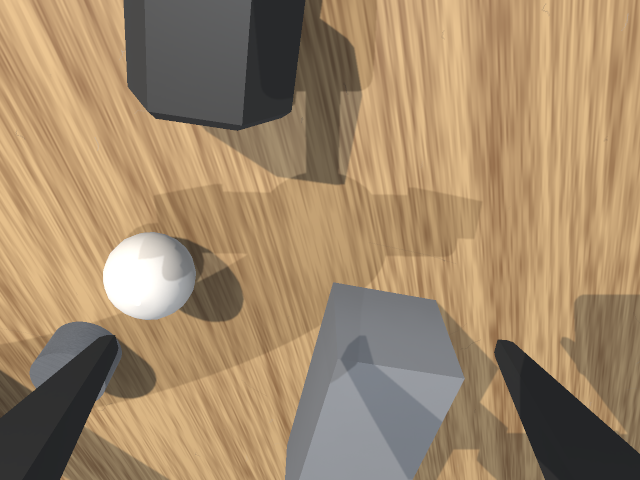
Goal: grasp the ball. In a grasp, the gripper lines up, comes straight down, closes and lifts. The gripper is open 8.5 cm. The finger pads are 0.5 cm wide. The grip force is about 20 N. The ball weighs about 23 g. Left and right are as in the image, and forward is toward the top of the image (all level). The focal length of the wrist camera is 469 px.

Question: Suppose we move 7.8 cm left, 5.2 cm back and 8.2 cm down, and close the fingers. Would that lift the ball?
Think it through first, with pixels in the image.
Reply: Open fingertips: (31, 303) and (230, 306)
Their height above the table: 4.8 cm
Way in: clear.
Between the pads: nothing. They close 0.6 cm short of it.
Answer: No
